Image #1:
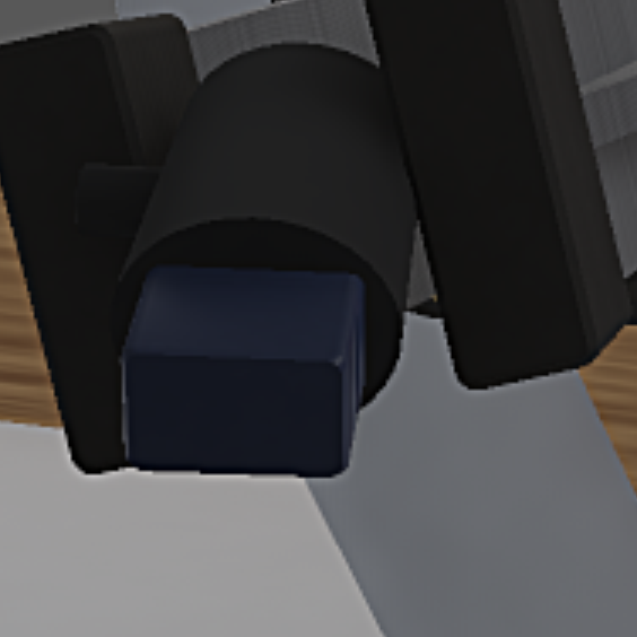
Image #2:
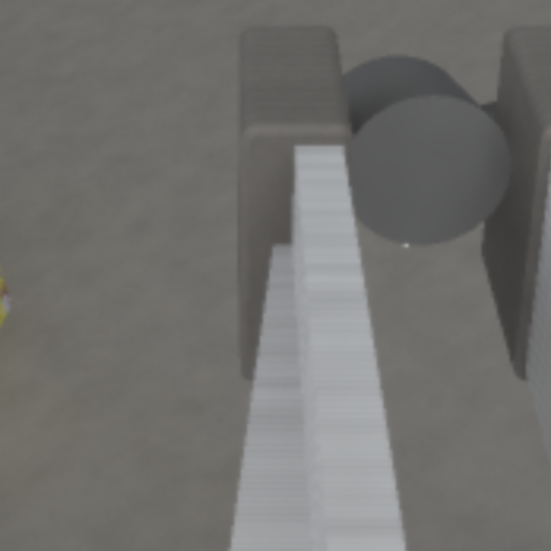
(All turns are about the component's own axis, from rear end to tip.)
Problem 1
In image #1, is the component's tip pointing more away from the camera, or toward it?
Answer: toward
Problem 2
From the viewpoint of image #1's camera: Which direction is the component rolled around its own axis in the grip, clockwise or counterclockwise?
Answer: clockwise
